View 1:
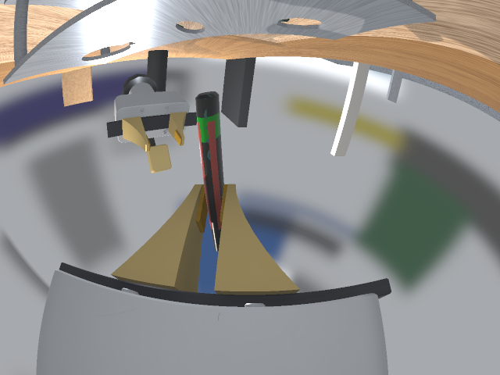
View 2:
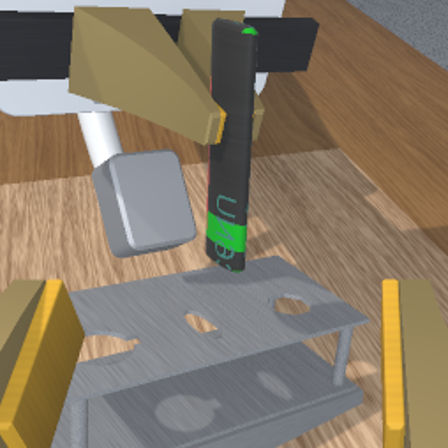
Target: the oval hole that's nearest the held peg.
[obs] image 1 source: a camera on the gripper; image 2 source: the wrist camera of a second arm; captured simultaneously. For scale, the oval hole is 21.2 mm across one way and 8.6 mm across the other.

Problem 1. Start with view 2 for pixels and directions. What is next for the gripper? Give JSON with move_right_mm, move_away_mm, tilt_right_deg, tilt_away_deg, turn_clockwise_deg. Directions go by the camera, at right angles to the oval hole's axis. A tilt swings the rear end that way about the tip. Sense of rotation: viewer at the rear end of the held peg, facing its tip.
{"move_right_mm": -5.3, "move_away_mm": 2.6, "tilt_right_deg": 3, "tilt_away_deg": -1, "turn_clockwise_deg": 0}
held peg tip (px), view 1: [207, 92]
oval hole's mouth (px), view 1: [191, 28]
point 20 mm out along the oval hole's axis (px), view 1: [195, 81]
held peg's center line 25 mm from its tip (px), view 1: [211, 153]
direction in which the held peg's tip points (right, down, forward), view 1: [0.00, -0.86, -0.52]
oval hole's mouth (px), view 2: [203, 323]
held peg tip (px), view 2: [224, 262]
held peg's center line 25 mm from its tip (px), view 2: [227, 189]
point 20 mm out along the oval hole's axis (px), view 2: [207, 271]
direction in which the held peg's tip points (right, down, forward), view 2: [-0.11, 0.89, 0.43]
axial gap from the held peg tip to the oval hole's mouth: 25.1 mm
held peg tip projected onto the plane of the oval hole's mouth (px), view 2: [218, 328]
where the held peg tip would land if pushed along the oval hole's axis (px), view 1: [203, 29]
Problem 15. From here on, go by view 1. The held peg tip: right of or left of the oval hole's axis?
right
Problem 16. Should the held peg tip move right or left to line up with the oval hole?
left
